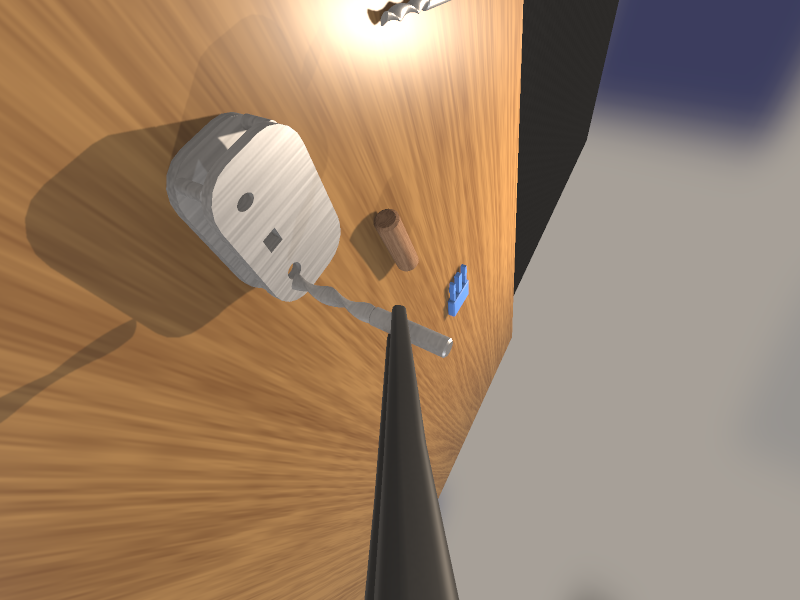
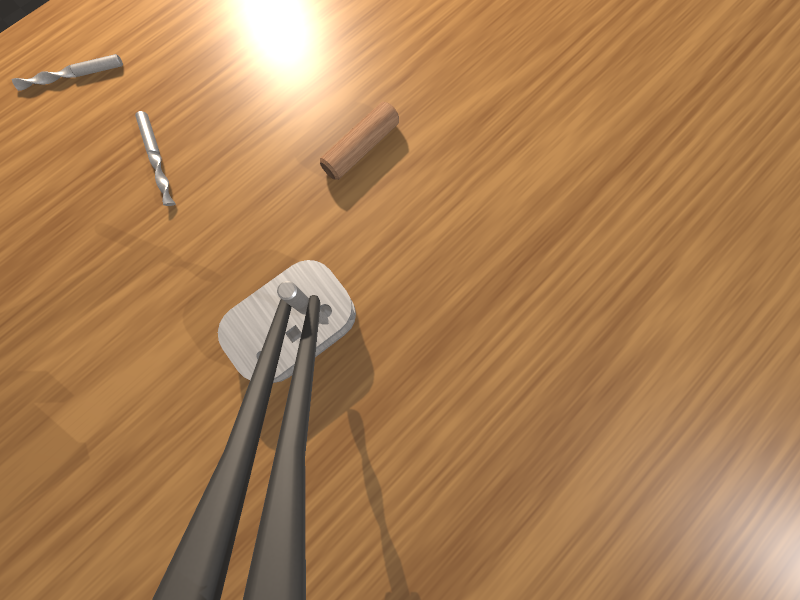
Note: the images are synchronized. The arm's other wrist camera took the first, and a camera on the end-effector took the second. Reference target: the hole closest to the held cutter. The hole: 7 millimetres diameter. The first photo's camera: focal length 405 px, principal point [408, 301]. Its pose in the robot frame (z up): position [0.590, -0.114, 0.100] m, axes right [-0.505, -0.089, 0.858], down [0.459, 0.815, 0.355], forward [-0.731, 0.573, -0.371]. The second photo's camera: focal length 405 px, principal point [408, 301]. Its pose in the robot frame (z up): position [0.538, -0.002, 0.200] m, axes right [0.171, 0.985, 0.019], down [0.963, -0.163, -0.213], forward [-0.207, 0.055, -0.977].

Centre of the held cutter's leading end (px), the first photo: [295, 280]
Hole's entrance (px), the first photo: [294, 270]
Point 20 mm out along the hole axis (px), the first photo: [336, 289]
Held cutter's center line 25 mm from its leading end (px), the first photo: [351, 305]
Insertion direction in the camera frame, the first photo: [-0.86, -0.35, 0.37]
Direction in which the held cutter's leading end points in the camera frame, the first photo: [-0.86, -0.35, 0.37]
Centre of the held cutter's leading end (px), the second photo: [322, 321]
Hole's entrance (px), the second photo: [324, 311]
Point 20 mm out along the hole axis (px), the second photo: [316, 302]
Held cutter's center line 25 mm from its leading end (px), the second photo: [310, 311]
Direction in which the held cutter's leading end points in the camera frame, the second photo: [-0.02, 0.21, 0.98]
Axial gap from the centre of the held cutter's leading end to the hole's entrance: 5.9 mm
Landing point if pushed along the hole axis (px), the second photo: [324, 323]
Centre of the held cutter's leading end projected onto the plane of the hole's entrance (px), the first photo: [282, 275]

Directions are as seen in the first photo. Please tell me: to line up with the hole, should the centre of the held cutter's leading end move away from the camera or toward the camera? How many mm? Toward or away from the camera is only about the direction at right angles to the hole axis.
5.0 mm away

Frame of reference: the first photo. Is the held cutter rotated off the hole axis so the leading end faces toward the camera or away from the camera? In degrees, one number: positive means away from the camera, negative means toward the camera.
0.1

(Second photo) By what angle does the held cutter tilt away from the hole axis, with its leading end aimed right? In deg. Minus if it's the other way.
0.2

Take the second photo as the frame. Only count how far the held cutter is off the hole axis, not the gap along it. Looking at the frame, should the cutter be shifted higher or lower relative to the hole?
Higher
